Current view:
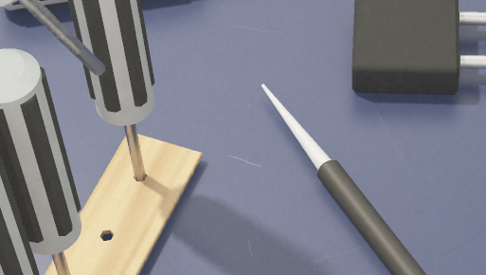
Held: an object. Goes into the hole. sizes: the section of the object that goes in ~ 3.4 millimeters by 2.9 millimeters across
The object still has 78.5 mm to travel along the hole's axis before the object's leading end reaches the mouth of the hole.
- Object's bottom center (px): (100, 70)
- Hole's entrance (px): (106, 235)
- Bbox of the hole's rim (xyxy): [100, 230, 113, 240]
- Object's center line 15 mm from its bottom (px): (66, 37)
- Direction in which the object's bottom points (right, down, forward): [0.41, 0.50, 0.76]
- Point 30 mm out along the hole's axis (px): (91, 174)
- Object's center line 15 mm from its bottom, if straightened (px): (91, 30)
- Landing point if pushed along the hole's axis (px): (138, 245)
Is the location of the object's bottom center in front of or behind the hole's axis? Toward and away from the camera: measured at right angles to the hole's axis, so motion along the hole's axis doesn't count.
In front
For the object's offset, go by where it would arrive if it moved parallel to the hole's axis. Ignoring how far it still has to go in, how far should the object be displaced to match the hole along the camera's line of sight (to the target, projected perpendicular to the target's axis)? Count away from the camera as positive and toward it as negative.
+6.3 mm
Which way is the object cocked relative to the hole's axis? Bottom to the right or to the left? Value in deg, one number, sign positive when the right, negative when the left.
25
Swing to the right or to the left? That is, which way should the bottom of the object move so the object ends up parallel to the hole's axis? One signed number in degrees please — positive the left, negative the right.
25
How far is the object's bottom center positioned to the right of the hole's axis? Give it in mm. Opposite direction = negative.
8.3
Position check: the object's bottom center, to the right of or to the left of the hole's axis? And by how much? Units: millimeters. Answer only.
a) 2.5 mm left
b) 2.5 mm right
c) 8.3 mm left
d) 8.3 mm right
d
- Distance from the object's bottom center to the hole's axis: 10.4 mm
